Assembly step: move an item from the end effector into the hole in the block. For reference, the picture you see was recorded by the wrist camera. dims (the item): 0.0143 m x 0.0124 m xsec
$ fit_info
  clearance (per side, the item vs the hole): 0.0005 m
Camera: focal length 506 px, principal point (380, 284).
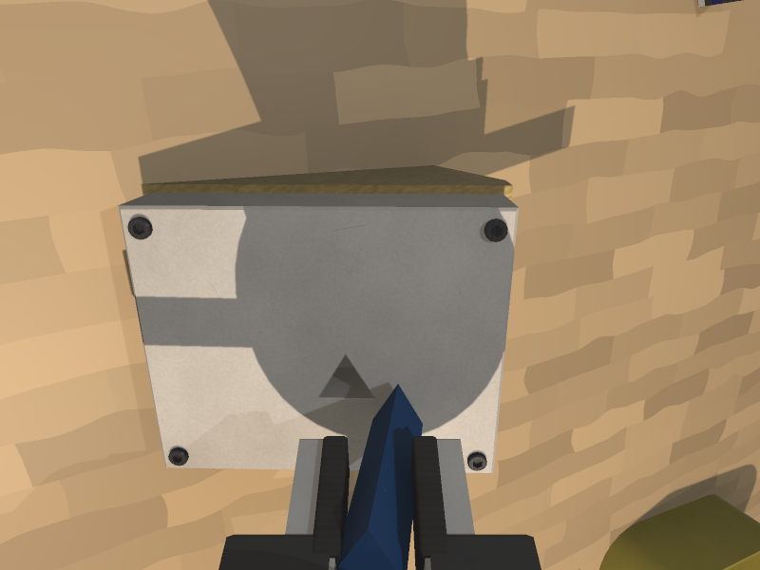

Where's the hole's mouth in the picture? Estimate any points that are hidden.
(346, 384)

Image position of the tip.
(397, 409)

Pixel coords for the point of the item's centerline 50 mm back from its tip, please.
(369, 558)

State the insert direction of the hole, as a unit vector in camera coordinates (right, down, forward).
[0.02, -0.35, 0.94]

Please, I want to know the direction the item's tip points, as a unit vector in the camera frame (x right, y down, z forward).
[0.14, -0.34, 0.93]

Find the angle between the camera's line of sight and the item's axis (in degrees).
34 deg

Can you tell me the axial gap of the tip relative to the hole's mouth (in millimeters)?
3.0 mm

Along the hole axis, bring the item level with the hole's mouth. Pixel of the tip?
(397, 403)

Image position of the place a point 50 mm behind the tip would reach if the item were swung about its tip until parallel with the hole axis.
(399, 561)

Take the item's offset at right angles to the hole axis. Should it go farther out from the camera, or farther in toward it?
Farther in toward the camera, 4.9 mm.

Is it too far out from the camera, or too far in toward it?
Too far out from the camera, 4.9 mm.

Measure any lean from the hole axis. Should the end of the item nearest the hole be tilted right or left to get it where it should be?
left

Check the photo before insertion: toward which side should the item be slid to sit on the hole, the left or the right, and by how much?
The left, 15.1 mm

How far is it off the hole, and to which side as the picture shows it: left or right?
15.1 mm to the right
